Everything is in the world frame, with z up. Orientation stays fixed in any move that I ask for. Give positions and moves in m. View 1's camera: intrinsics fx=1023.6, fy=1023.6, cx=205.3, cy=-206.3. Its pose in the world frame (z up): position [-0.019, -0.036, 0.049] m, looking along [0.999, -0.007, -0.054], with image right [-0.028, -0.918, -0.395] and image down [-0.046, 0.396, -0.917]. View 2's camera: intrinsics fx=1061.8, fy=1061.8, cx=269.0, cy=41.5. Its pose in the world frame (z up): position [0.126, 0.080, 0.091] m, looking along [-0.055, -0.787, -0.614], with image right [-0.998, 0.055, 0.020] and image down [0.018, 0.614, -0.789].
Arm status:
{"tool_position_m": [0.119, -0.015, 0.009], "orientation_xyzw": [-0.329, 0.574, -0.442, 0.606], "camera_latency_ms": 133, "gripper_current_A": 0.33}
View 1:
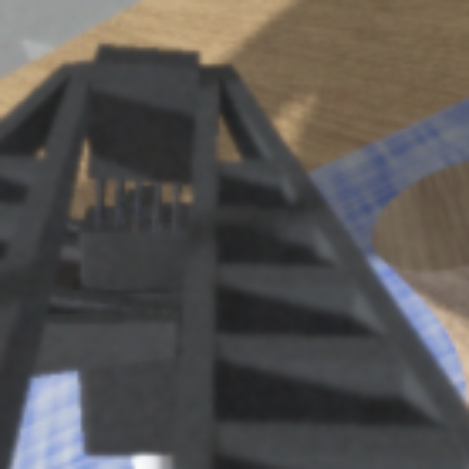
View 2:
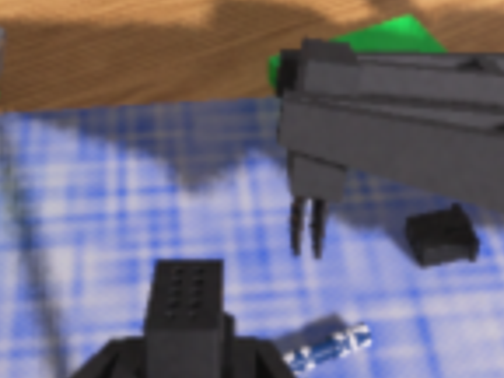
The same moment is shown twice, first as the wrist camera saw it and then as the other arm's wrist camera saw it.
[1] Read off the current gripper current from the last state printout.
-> 0.33 A

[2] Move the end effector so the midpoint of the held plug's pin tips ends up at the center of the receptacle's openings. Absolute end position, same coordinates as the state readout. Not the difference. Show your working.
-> Now at [0.119, -0.015, 0.009]
Move by [0.015, 0.003, -0.005]
x: 0.119 + 0.015 = 0.134
y: -0.015 + 0.003 = -0.012
z: 0.009 - 0.005 = 0.004
Final answer: [0.134, -0.012, 0.004]
